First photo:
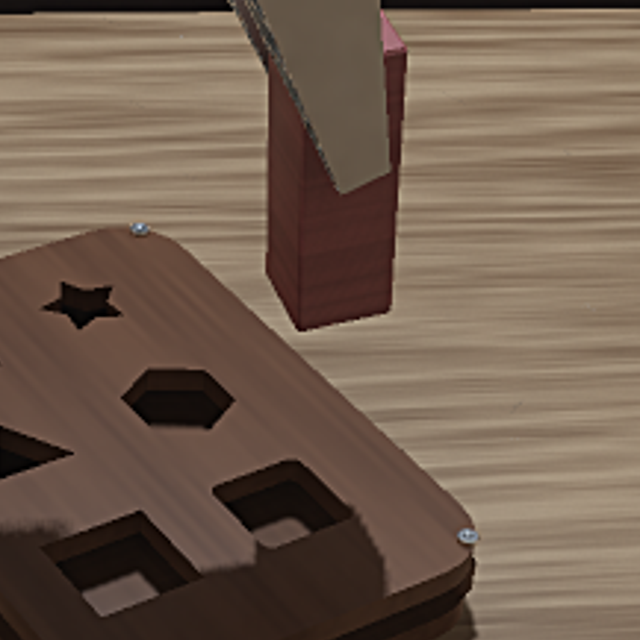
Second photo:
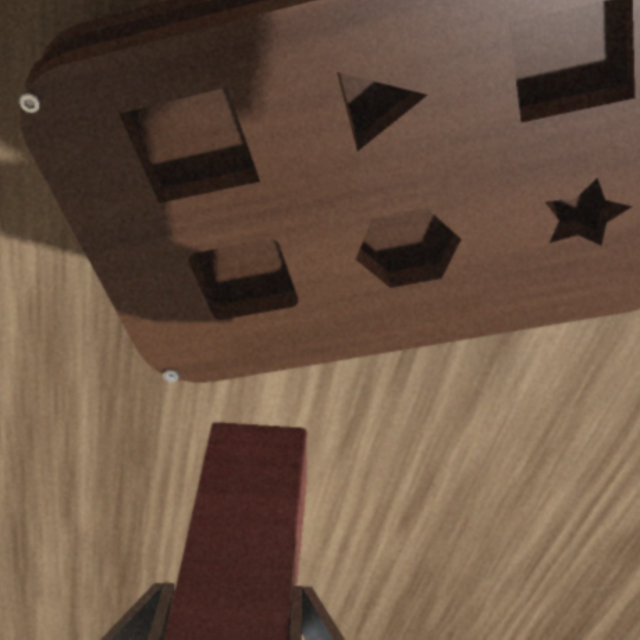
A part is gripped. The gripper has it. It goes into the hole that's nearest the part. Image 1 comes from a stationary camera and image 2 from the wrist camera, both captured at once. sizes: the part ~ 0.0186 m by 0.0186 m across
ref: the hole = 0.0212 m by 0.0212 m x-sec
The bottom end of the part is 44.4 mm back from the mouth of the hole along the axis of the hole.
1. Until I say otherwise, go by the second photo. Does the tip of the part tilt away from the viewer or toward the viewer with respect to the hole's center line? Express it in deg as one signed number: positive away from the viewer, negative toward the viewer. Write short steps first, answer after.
If it were straight, the part would be seen about 52° from end-on
It's seen about 47° from end-on
Its rear end leans 52 - 47 = 5° toward the viewer, so its tip points away from the viewer
So: 5
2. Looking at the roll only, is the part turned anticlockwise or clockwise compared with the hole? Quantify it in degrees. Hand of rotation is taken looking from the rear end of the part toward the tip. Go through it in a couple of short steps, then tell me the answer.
Across its tip, its midline runs from [217, 452] to [303, 458]
Matched to the hole, that would run from [219, 460] to [302, 450]
So it's rolled about 15° clockwise
So: 15 degrees clockwise
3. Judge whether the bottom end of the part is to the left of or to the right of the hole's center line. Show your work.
Tip at [260, 455], hole at [244, 280]
Gap along the axis ≈ 44.4 mm
Pushed straight in, it lands at [269, 304]
Its miss has a component of 26.6 px to the right
Scale that way ≈ 4.33 px/mm
Offset = 26.6 / 4.33 = 6.1 mm
So: right
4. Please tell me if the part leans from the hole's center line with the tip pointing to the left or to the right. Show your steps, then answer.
Tip at [260, 455]
30 mm back along its center line: [240, 583]
If it were straight, that would be at [251, 593]
The difference has a component of 12.3 px to the left
At about 5.77 px/mm, that's 12.3 / 5.77 = 2.1 mm
Its rear end leans asin(2.1 / 30) = 4° that way, so its tip points to the right
So: right
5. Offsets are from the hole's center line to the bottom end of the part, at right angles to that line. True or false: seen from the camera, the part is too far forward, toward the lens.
False
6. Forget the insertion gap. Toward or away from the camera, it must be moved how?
Toward the camera
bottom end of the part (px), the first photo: [328, 293]
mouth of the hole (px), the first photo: [282, 502]
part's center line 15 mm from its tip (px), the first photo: [330, 229]
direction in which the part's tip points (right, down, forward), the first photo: [-0.02, 0.66, 0.75]
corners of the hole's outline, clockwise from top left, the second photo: [185, 254], [276, 236], [301, 305], [215, 321]
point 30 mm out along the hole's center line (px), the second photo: [235, 377]
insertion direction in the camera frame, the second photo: [0.04, -0.68, 0.74]
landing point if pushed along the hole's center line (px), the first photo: [307, 479]
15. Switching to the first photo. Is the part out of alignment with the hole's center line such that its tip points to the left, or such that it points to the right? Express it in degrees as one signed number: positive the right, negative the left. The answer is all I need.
3
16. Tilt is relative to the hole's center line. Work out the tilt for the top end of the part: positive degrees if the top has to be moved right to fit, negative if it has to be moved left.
+3°
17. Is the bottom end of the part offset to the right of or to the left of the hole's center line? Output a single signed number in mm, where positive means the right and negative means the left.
4.4
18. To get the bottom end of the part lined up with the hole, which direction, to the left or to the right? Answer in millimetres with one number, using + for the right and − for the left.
-4.4
